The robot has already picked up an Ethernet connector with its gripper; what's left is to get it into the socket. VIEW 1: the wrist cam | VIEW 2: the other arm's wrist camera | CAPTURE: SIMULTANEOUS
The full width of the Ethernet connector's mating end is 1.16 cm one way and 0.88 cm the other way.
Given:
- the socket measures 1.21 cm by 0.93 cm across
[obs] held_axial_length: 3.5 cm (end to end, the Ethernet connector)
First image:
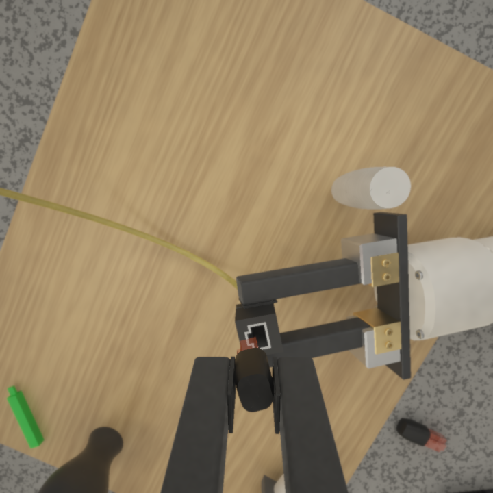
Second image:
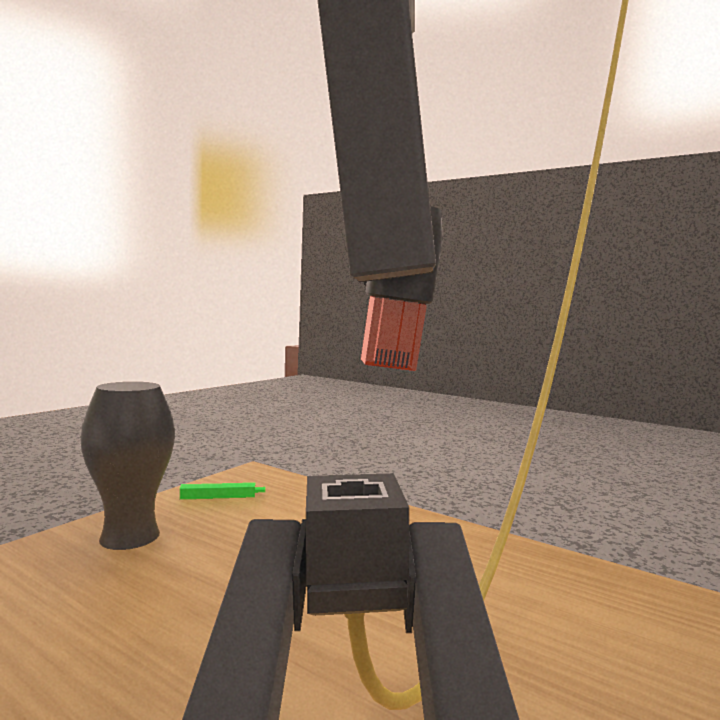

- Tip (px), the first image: (251, 351)
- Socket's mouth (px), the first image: (259, 336)
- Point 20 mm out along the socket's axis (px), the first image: (261, 357)
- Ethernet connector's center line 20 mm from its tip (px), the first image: (253, 372)
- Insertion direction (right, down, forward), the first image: [0.01, -0.21, 0.98]
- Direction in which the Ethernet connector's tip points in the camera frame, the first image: [-0.01, -0.06, 1.00]
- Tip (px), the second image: (387, 365)
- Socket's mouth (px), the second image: (354, 490)
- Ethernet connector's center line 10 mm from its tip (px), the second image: (394, 321)
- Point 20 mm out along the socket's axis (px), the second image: (353, 403)
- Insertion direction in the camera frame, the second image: [0.00, 0.99, 0.12]
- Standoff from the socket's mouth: 28 mm
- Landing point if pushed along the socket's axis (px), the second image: (387, 484)
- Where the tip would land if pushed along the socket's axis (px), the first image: (250, 323)
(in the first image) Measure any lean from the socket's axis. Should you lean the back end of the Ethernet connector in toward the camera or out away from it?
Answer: away
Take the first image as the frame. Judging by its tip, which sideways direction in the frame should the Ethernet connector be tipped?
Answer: Right
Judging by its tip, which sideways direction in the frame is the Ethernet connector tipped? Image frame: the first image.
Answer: Left
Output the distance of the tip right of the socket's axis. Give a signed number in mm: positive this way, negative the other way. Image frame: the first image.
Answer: -4
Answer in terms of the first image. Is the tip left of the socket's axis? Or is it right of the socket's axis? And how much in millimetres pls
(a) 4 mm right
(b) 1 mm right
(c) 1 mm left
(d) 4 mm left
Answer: d
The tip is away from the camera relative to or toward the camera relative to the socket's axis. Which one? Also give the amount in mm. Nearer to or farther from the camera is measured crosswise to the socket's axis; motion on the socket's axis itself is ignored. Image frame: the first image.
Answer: 7 mm toward
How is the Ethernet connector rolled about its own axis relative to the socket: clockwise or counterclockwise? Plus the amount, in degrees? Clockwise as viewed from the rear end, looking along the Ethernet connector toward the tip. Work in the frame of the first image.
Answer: 2.2° counterclockwise
